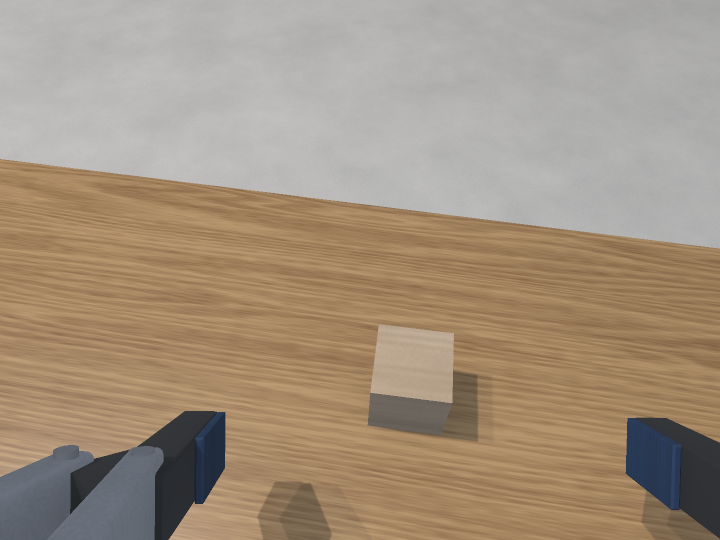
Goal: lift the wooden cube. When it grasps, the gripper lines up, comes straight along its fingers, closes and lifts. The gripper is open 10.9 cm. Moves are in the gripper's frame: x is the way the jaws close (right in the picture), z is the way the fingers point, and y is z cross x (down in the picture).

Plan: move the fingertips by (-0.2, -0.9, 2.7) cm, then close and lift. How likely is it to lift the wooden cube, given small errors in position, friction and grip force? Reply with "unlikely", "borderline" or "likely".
borderline

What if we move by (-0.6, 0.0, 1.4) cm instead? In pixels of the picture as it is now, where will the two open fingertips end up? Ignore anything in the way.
(215, 423) and (581, 428)

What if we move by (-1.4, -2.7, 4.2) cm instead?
(215, 321) and (526, 326)

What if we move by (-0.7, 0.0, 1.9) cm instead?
(218, 418) and (572, 423)

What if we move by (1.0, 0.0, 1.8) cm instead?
(272, 420) and (628, 425)
